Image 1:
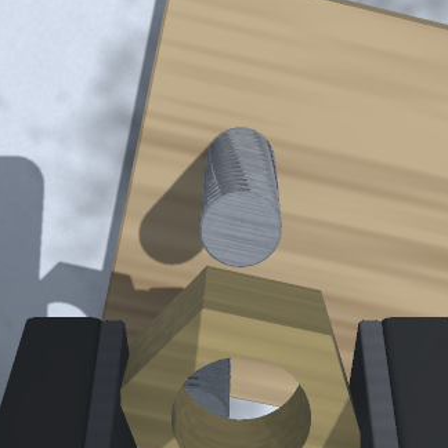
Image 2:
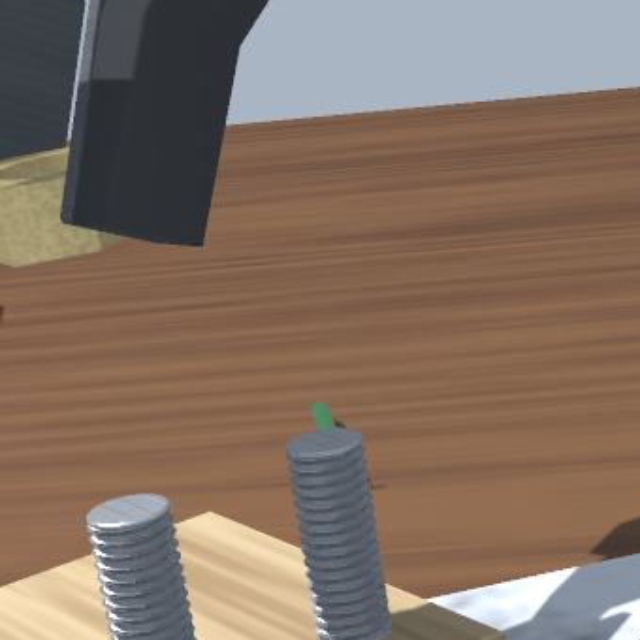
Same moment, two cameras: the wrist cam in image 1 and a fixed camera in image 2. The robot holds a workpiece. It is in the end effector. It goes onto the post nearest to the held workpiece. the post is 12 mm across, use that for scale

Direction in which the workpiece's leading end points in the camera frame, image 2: [0.14, 0.92, 0.37]
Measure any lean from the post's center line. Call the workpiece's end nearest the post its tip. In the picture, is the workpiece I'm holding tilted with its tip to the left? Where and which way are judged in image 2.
No
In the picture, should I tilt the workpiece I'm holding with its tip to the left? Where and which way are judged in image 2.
Yes
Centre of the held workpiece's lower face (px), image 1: (241, 365)
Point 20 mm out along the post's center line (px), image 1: (240, 296)
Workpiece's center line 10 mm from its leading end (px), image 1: (241, 418)
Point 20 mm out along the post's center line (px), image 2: (100, 371)
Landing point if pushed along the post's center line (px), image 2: (116, 513)
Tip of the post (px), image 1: (240, 230)
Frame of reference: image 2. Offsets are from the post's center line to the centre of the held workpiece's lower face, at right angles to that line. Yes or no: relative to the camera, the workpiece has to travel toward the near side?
No
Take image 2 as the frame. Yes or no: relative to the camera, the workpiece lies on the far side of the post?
No
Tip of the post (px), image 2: (127, 508)
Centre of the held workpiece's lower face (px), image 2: (62, 241)
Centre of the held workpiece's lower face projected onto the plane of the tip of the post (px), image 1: (241, 217)
